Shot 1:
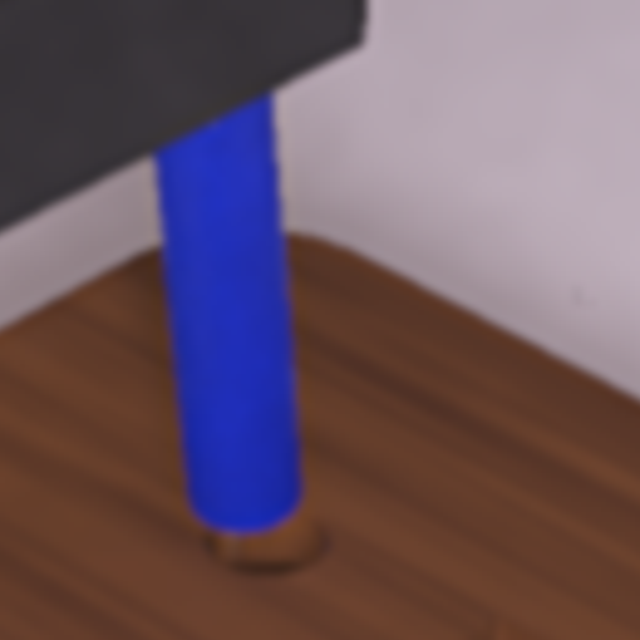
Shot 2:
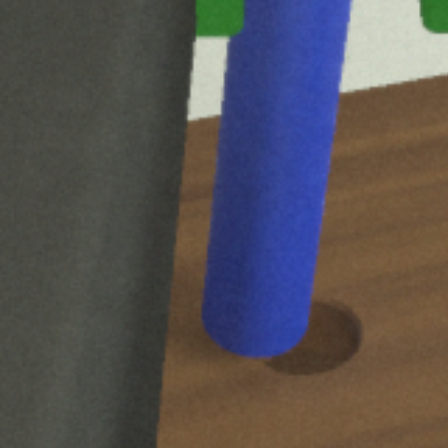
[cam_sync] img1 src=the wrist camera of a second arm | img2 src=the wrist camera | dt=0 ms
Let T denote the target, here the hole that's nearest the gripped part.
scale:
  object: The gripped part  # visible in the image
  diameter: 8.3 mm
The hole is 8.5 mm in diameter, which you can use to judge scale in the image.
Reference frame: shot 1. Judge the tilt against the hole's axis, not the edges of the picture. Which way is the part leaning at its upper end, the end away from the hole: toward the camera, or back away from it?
Toward the camera
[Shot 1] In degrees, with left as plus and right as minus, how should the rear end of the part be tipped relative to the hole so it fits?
-2°
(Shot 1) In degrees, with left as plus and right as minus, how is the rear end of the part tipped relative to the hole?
+2°
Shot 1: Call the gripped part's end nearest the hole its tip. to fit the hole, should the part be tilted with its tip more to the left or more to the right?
left
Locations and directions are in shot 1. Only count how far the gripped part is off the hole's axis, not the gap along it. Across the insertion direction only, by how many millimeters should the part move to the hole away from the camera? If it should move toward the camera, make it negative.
-4 mm
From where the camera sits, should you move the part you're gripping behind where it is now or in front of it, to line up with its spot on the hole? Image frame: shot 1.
In front
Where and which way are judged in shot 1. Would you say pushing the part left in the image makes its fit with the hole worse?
Yes
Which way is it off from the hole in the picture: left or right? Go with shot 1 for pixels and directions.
Left
